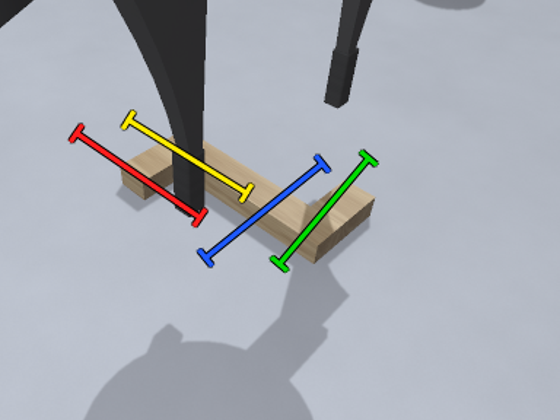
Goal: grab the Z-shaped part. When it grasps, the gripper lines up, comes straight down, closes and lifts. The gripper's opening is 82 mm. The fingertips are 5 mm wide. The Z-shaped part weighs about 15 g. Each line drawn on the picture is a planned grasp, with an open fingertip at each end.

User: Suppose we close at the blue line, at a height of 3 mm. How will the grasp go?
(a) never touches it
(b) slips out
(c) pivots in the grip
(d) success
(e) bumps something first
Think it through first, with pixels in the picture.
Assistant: Open fingertips: (205, 257) and (322, 163)
Way in: clear.
The fingers overlap it by 8 mm from their tips.
Width at the pads: 15 mm
Once gripped, the pads press on it head-on.
Weight: about 15 g
Center of mass: (243, 190), 13 mm horizontally from the middle of where it's gripped
The pads can hold that.
Answer: d
